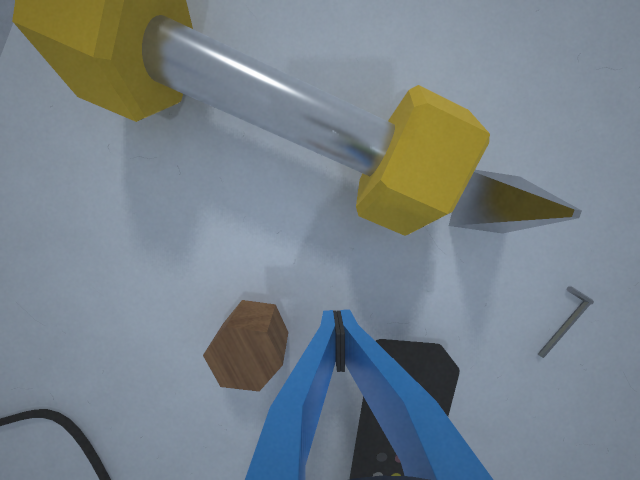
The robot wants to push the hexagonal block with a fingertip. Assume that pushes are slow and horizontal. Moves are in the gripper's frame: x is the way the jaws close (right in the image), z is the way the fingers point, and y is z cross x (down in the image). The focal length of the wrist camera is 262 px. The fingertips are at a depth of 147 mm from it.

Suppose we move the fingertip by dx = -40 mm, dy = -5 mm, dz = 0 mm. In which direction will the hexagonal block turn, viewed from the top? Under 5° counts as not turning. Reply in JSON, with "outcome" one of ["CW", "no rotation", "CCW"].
{"outcome": "CCW"}

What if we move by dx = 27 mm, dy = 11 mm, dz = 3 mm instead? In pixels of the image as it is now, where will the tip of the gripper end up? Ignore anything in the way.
(382, 338)

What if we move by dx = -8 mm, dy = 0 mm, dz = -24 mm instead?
(324, 356)
